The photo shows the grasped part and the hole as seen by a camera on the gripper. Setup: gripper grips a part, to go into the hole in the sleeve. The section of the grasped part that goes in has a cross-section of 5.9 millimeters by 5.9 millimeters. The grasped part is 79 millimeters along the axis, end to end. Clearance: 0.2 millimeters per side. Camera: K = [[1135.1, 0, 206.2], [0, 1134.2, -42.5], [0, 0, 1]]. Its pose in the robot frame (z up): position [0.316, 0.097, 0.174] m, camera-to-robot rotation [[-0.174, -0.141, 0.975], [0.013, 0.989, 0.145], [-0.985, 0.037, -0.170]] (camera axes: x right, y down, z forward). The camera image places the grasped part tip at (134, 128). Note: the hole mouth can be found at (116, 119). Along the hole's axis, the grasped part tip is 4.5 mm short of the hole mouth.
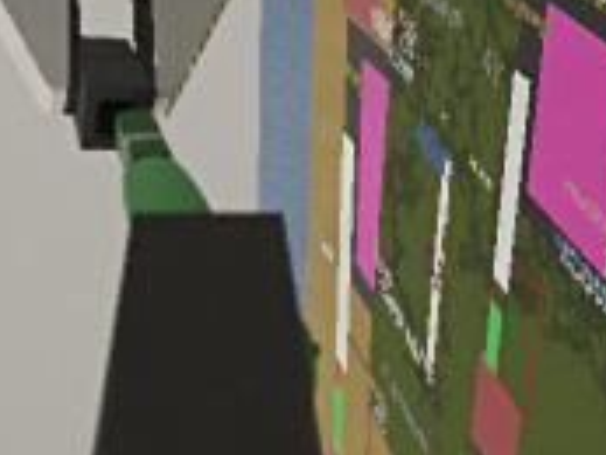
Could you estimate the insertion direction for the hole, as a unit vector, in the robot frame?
[1.00, -0.04, 0.02]

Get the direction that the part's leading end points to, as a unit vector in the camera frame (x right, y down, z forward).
[-0.19, -0.18, 0.97]

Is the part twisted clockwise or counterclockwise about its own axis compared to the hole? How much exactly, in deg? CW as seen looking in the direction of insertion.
6 degrees counterclockwise

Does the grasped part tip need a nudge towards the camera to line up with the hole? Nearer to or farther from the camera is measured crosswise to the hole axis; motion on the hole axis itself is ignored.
Yes

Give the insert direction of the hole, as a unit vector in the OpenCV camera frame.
[-0.19, -0.18, 0.97]

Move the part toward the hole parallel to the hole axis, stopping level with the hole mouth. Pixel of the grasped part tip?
(130, 119)

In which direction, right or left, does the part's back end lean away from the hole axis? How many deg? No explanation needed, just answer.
0 degrees

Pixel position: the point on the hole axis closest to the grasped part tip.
(120, 128)

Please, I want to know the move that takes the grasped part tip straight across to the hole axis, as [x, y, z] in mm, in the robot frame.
[0.0, -0.2, 2.1]

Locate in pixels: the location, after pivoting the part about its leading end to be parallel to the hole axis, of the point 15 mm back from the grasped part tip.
(148, 164)

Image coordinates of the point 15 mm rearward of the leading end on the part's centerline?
(148, 164)
